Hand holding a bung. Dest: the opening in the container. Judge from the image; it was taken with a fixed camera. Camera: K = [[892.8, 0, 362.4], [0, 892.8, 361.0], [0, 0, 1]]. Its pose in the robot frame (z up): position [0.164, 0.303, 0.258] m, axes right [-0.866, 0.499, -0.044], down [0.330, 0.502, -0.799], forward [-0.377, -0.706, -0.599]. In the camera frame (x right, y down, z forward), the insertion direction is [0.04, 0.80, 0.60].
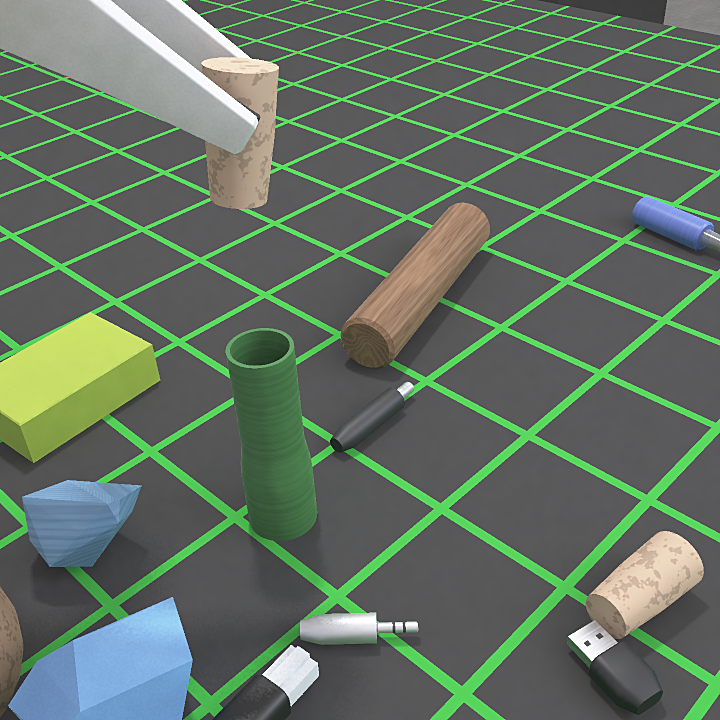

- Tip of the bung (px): (238, 199)
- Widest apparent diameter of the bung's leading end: 57 px
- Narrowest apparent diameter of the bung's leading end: 19 px
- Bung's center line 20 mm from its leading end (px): (239, 131)
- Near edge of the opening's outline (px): (262, 365)
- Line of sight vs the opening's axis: 54.7°
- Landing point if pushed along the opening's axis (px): (260, 356)
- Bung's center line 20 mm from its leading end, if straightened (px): (229, 134)
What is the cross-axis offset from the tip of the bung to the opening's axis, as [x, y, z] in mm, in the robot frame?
[-2.0, -5.1, 0.0]
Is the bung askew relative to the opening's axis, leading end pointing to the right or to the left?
Left
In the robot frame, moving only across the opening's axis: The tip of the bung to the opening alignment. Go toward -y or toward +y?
-y
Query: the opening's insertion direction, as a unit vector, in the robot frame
[0.00, 0.00, -1.00]
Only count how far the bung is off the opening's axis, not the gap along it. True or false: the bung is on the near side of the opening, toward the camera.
True
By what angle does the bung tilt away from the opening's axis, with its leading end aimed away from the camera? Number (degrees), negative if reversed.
-6.6
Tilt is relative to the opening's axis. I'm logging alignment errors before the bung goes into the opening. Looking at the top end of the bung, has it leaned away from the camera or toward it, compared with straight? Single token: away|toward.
away
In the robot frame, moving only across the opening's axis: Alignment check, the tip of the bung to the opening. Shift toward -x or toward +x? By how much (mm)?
-x, 2.0 mm
